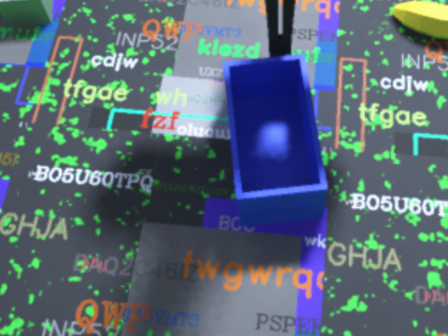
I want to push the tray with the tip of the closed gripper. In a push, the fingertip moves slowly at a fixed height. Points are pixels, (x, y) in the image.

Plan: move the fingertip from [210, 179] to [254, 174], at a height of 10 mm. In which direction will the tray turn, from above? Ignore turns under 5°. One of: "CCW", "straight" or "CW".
CCW
